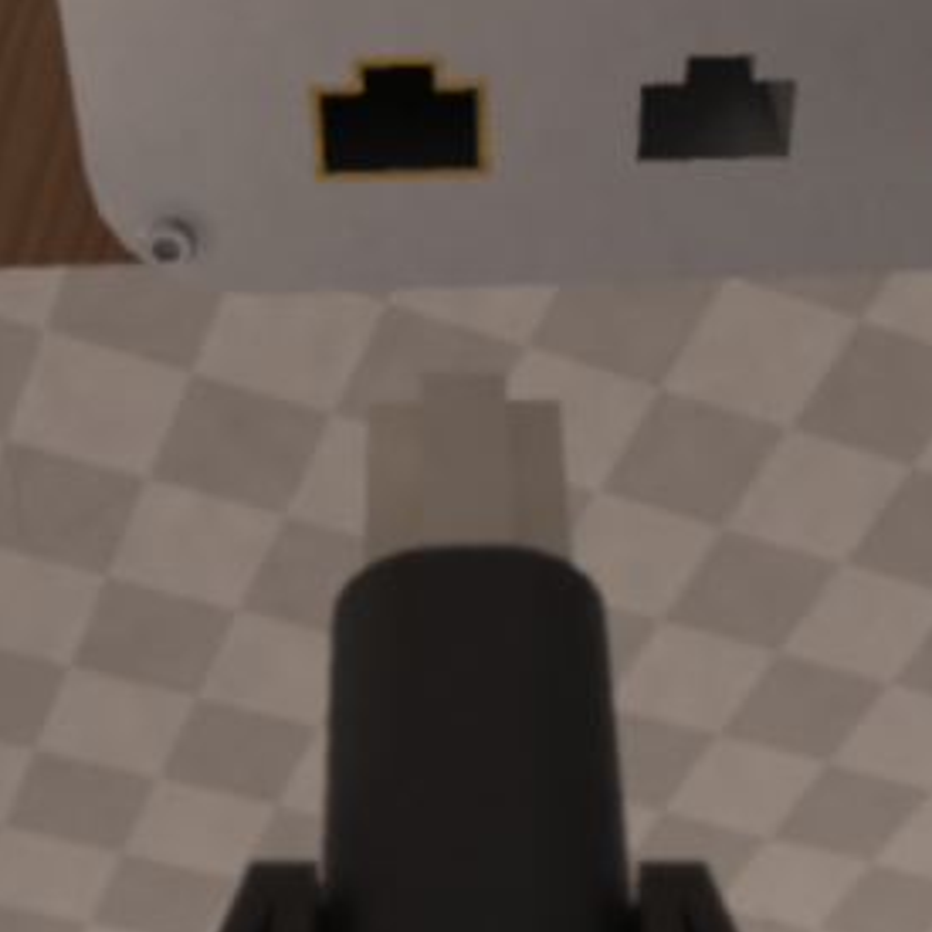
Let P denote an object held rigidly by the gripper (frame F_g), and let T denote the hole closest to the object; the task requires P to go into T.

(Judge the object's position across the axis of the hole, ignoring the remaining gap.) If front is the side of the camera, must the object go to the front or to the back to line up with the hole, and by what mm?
To the back, 1 mm.
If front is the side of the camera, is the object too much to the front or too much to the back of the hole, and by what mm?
Too much to the front, 1 mm.
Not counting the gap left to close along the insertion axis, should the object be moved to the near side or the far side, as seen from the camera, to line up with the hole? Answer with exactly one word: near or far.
far
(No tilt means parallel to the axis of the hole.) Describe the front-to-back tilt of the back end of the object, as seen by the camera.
Leaning away from the camera
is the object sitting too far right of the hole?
yes
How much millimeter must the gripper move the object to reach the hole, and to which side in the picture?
3 mm to the left
